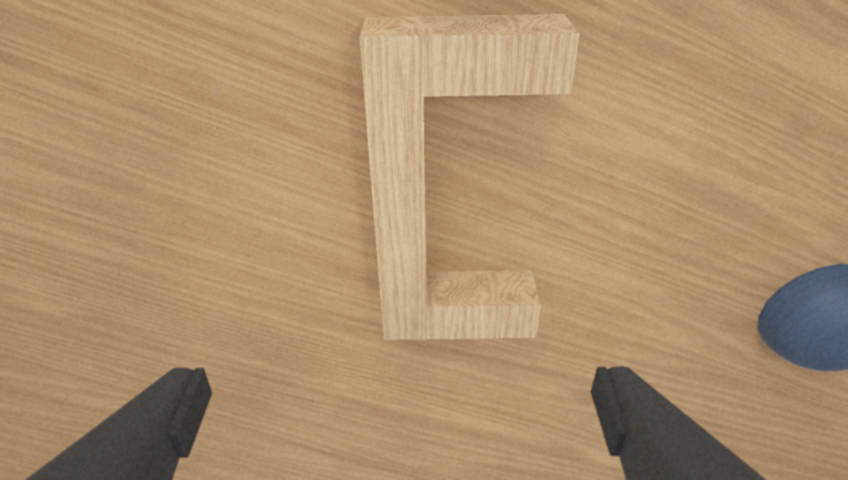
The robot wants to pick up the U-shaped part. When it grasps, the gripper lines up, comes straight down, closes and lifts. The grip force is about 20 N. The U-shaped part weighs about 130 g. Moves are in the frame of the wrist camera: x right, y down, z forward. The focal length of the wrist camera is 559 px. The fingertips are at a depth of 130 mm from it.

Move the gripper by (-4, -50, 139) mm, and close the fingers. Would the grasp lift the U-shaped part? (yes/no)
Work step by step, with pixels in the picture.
Open fingertips: (312, 204) and (497, 203)
Their height above the table: 25 mm
Way in: clear.
The fingers overlap it by 5 mm from their tips.
Width at the pads: 23 mm
Once gripped, the pads press on it head-on.
Weight: about 130 g
Center of mass: (436, 198), 19 mm horizontally from the middle of where it's gripped
The pads can hold that.
Answer: yes
